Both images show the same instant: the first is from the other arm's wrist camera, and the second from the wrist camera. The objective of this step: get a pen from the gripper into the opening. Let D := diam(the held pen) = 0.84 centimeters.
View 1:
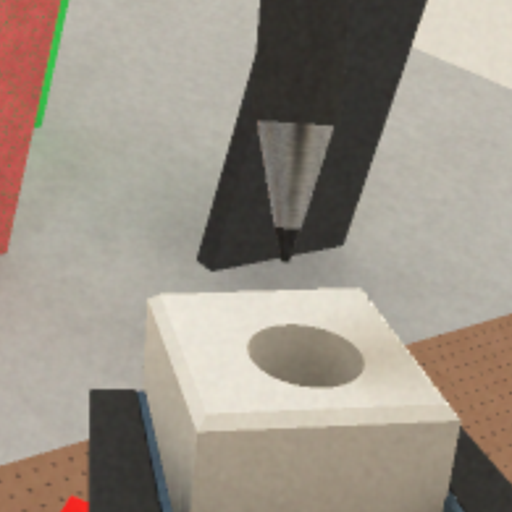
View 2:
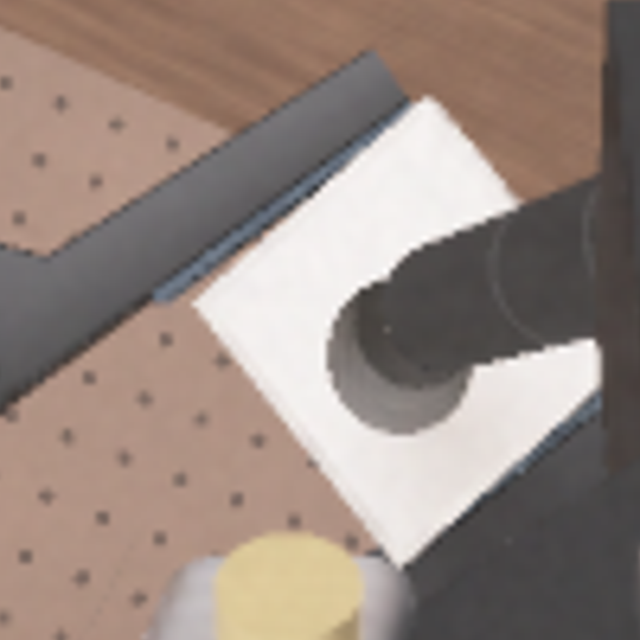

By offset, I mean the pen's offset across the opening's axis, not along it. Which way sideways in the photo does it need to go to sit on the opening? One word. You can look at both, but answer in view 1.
right
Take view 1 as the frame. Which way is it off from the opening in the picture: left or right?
Left
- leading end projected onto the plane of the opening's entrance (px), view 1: (275, 347)
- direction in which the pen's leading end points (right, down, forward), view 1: [-0.07, 1.00, 0.01]
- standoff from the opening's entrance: 9.6 mm
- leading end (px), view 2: (388, 324)
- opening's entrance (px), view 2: (400, 355)
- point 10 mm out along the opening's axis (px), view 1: (315, 264)
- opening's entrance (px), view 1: (305, 354)
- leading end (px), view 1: (285, 261)
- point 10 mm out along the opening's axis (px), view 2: (394, 366)
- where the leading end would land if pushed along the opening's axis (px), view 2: (393, 315)
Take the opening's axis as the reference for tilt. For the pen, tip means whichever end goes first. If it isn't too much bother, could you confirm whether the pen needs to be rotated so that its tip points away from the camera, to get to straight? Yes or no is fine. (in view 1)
Yes
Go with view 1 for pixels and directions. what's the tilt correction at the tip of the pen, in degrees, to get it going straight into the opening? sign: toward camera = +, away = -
-20.1°
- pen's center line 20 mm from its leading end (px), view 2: (469, 298)
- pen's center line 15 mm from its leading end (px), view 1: (296, 107)
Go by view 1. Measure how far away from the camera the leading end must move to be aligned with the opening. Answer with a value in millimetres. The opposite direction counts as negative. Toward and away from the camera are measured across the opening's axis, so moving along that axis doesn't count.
-0.5
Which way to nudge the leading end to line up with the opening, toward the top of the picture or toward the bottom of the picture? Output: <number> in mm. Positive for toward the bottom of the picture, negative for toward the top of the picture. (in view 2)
2.9
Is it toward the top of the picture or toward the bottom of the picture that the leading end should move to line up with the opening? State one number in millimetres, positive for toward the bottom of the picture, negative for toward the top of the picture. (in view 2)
2.9
